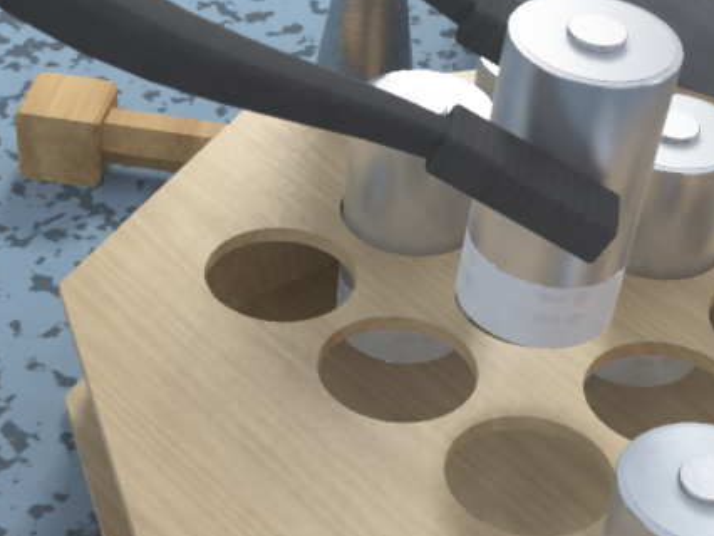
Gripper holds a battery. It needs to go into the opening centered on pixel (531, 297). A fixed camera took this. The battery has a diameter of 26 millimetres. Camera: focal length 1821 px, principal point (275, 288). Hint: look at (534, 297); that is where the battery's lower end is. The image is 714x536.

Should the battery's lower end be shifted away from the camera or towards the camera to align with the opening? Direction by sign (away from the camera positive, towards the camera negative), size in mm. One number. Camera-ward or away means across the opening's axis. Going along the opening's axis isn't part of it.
18.9
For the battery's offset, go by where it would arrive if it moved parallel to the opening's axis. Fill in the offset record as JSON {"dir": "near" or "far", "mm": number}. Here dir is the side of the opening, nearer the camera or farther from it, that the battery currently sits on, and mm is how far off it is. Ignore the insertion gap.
{"dir": "near", "mm": 18.9}
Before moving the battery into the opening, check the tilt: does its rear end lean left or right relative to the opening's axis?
Right
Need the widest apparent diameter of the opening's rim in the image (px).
155 px
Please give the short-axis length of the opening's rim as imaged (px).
95 px
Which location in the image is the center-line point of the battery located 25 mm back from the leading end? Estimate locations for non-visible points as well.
(563, 174)
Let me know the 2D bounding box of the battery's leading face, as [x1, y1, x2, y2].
[455, 248, 612, 350]
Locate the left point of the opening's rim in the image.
(455, 286)
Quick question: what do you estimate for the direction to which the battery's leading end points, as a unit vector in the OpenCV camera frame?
[-0.09, 0.77, 0.63]
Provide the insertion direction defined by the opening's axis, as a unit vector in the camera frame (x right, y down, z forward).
[-0.03, 0.78, 0.63]
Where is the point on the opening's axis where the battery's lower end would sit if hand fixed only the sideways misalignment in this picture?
(542, 229)
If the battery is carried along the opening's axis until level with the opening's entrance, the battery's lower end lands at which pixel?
(523, 366)
